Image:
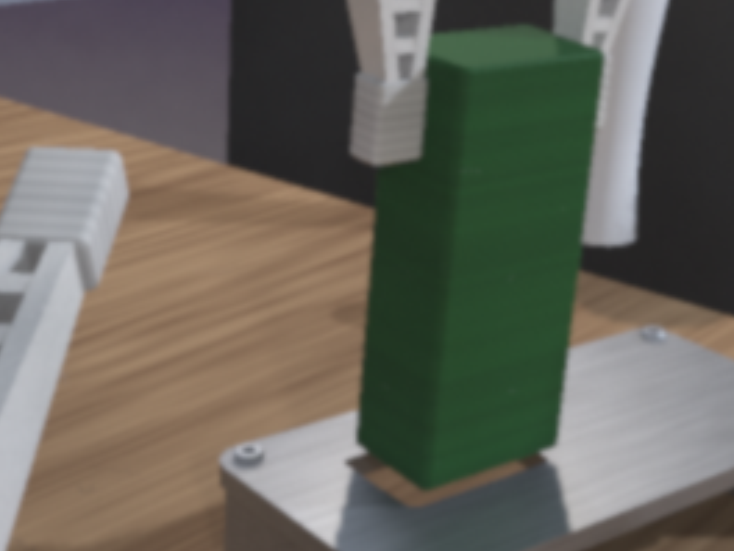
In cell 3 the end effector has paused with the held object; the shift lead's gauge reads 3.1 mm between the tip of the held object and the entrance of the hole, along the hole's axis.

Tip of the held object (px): [457, 445]
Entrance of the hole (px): [446, 460]
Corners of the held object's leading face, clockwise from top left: [356, 443], [486, 403], [556, 446], [424, 492]
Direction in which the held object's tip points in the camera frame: [-0.09, 0.96, 0.28]
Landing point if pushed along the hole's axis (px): [456, 461]
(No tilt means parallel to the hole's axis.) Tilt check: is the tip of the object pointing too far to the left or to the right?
left
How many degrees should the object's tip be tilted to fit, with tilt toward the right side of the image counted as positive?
2°
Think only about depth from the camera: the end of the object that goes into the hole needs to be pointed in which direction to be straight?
Toward the camera
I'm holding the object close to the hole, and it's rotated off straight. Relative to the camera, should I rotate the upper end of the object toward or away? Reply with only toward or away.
away
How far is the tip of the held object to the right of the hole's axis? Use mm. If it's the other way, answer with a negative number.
+1.7
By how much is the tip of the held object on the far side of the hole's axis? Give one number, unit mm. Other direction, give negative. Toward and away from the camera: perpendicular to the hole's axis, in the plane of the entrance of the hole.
+0.1
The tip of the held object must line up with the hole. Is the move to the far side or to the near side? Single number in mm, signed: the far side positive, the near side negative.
-0.1
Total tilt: 3°
